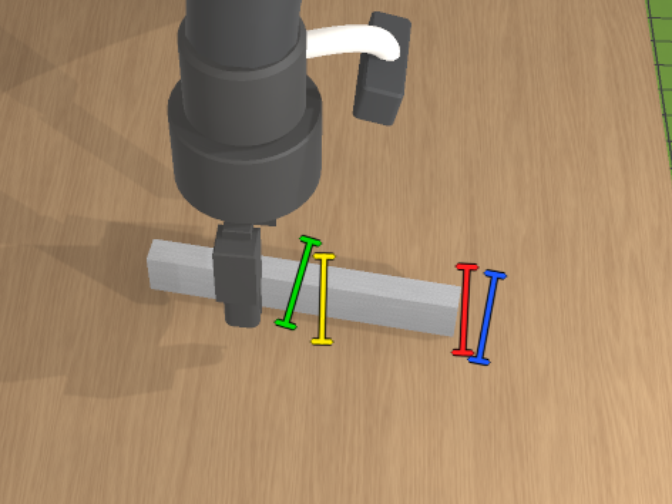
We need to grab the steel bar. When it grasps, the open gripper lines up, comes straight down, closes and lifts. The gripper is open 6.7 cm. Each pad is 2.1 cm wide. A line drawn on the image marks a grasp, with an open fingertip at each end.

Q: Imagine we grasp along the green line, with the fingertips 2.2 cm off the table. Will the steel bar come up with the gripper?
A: Yes.
